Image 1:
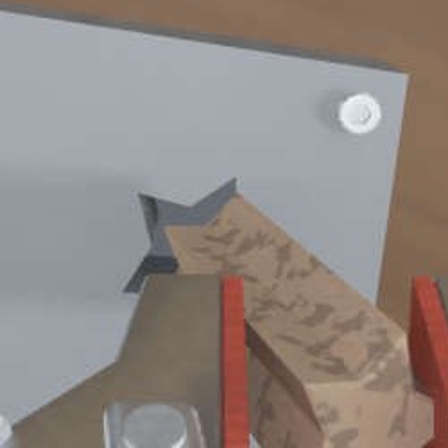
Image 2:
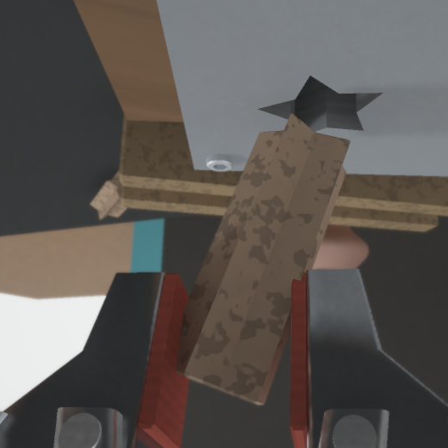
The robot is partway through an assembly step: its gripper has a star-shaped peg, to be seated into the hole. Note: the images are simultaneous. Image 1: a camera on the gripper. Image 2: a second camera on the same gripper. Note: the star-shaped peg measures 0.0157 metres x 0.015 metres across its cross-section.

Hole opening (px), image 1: (197, 253)
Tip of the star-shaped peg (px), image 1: (215, 259)
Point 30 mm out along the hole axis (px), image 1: (192, 340)
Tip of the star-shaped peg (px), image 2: (308, 144)
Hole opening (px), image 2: (321, 111)
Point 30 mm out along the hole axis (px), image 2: (326, 298)
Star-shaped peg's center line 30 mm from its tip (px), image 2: (239, 321)
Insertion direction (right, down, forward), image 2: [0.00, -0.97, 0.26]
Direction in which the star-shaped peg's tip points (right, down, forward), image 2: [0.34, -0.89, 0.30]
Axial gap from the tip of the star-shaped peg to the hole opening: 0.53 cm
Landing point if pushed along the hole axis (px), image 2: (308, 113)
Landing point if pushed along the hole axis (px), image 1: (215, 247)
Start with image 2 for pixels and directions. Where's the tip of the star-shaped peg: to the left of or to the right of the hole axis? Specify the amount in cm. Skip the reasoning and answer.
Left, 0.22 cm
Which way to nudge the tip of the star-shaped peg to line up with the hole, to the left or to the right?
Right
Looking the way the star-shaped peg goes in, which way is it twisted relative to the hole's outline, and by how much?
Counterclockwise, 8.8°
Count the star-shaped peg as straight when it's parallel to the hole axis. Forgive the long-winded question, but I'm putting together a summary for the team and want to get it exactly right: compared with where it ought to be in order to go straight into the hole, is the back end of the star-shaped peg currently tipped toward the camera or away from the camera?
Toward
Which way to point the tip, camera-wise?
Toward the camera.
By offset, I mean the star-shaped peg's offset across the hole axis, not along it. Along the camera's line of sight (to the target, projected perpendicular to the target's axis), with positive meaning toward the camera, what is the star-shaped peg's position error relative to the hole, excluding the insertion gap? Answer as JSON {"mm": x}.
{"mm": -0.7}
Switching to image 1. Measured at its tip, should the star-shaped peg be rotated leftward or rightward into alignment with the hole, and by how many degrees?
Rightward, 19.7°
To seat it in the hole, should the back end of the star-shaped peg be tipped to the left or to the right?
left
